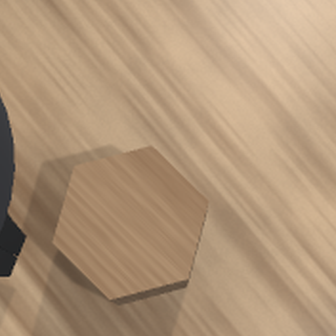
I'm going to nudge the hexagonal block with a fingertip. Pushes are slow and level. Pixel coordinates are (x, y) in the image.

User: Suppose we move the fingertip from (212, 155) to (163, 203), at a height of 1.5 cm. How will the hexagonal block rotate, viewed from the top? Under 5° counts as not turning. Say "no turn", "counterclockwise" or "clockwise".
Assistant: no turn
